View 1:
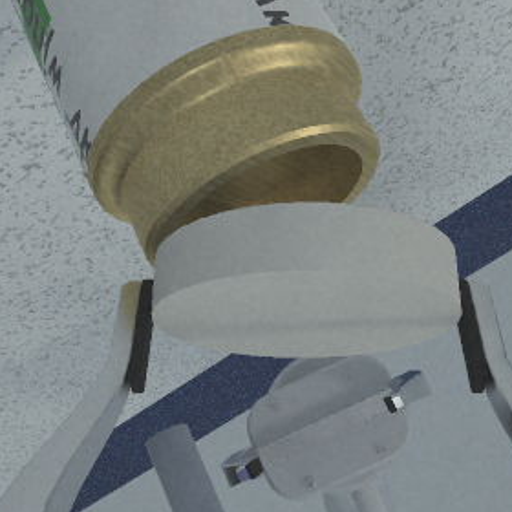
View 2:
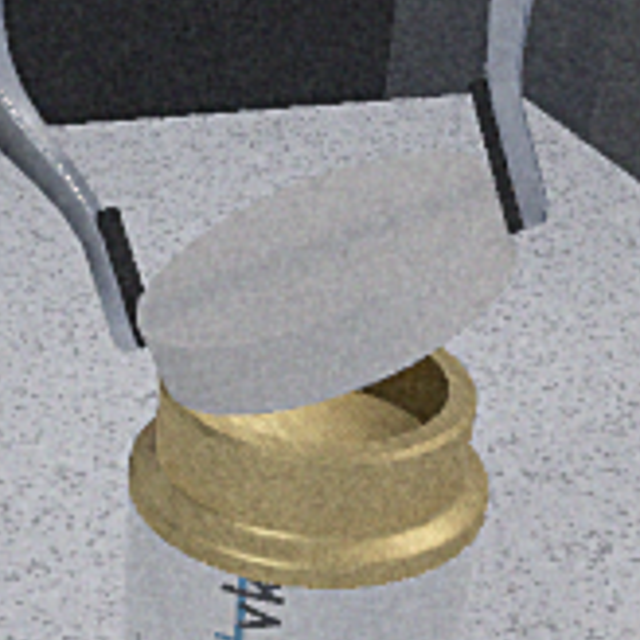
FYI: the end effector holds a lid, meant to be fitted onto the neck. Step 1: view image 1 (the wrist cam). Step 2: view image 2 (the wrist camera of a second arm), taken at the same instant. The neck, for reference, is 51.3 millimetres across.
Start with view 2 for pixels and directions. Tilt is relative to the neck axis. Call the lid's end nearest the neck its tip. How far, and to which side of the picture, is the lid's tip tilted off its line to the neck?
26° to the right

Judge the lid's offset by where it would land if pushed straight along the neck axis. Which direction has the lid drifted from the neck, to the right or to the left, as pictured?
It has drifted to the right.

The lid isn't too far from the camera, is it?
No, it isn't.
